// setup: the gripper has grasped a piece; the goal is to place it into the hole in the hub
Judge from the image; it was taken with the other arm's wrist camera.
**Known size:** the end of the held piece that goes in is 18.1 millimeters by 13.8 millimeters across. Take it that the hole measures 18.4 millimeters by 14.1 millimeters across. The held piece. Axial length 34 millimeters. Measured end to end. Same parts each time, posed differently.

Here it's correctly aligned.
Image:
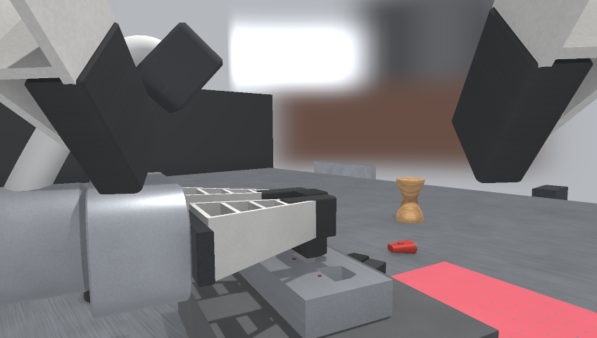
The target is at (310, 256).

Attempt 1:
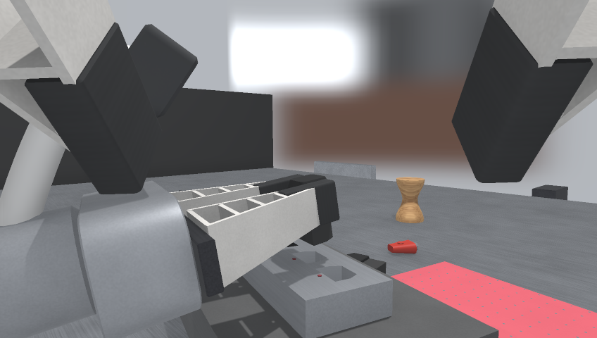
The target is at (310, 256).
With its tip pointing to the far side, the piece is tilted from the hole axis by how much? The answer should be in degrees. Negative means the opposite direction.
3.9

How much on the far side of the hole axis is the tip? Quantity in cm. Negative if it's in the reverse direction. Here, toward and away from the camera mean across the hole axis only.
-0.12

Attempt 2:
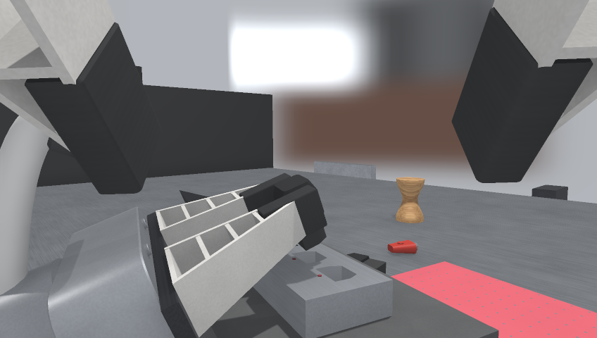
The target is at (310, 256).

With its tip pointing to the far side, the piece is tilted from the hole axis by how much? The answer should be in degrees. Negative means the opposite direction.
14.2

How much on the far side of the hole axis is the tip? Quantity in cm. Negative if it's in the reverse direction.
-0.52

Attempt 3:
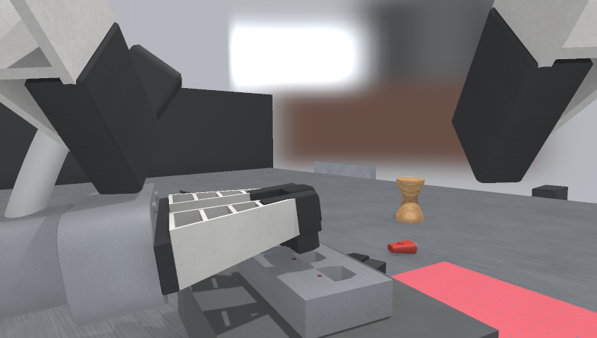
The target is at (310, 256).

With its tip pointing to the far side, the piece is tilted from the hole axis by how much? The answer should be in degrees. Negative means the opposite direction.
2.3

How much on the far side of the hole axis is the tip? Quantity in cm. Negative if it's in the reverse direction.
0.28

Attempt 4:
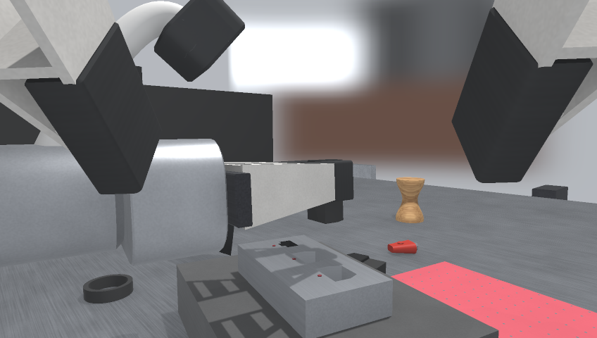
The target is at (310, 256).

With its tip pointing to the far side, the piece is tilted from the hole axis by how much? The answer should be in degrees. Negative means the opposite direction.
-2.3

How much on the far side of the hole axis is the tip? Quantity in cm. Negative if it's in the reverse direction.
0.61

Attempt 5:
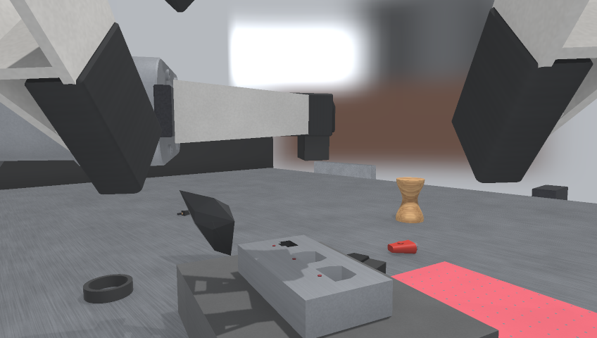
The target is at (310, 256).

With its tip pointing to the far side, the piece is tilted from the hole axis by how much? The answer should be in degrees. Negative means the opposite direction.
1.7

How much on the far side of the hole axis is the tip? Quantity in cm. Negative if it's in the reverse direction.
0.09

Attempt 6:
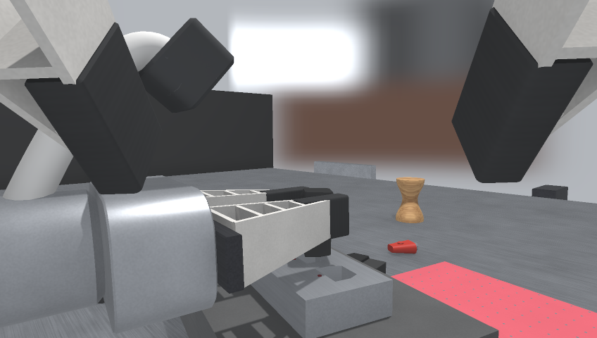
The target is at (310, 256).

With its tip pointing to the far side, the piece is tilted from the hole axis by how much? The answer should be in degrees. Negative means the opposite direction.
-0.2

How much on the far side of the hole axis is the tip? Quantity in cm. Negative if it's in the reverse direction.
-0.23

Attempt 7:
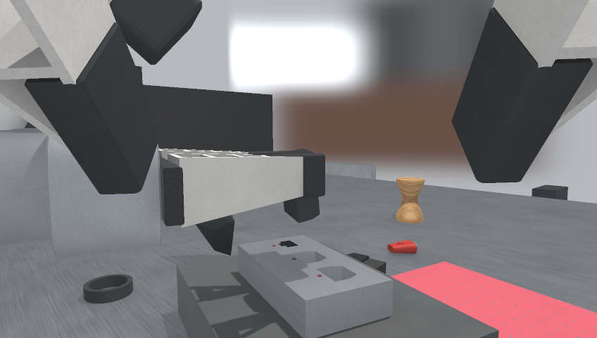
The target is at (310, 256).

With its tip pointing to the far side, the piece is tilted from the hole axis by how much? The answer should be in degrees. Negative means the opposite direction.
11.9

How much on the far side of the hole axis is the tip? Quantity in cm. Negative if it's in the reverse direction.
-0.19
